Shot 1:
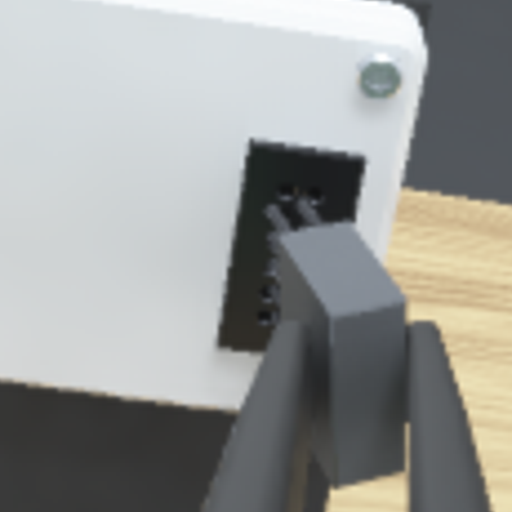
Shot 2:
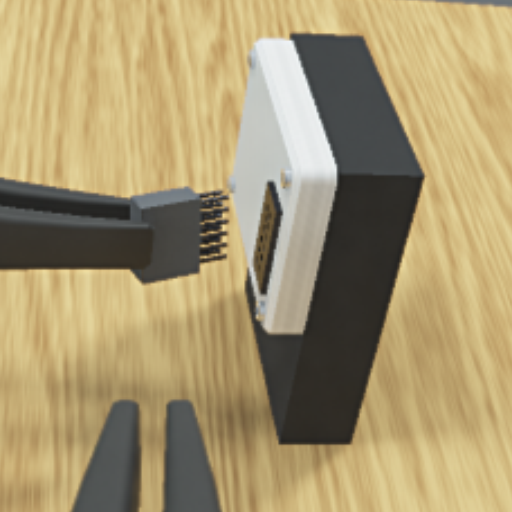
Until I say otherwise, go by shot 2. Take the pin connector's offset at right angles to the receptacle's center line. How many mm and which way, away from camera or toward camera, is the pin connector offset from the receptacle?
1.6 mm toward the camera.
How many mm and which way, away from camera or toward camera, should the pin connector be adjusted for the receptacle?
1.6 mm away from the camera.
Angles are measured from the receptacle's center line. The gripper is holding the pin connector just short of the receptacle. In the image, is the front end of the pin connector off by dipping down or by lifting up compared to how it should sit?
up
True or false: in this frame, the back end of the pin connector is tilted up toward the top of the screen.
False
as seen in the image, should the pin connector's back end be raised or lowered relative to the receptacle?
it should be raised.
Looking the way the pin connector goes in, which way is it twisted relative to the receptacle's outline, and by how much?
Counterclockwise, 11.6°
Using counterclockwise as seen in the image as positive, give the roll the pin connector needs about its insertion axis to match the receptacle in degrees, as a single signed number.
-11.6
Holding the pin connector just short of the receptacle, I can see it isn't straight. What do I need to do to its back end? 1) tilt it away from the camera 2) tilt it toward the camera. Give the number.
1
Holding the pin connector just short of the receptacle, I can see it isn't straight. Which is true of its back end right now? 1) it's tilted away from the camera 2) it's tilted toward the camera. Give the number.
2
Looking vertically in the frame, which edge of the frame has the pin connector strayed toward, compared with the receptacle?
The top edge
